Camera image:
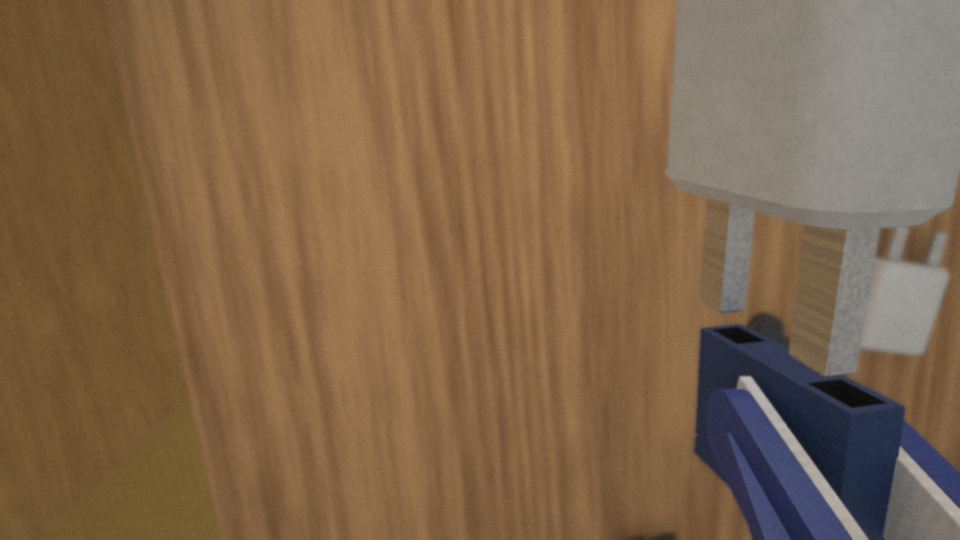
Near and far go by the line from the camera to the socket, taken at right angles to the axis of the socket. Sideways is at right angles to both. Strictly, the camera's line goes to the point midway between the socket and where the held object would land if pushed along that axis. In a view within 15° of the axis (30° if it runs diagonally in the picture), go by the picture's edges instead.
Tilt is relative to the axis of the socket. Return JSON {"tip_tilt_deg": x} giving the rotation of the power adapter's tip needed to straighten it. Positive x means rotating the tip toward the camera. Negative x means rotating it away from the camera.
{"tip_tilt_deg": 2}
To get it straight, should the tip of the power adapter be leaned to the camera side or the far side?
Lean it 2° to the camera side.
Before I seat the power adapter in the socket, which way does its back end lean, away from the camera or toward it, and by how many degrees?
Toward the camera, by 2 degrees.
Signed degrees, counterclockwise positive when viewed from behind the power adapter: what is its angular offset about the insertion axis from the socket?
-2
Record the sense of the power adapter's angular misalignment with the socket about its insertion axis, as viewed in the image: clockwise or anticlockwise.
clockwise
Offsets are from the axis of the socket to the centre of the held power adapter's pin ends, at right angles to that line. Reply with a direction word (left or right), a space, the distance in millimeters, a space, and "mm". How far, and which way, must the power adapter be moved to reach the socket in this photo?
right 2.9 mm
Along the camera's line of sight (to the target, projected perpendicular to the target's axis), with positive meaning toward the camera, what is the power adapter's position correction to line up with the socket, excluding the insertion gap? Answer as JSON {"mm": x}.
{"mm": -2.6}
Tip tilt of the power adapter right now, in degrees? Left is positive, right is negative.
+2°
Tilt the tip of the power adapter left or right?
Right
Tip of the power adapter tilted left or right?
Left
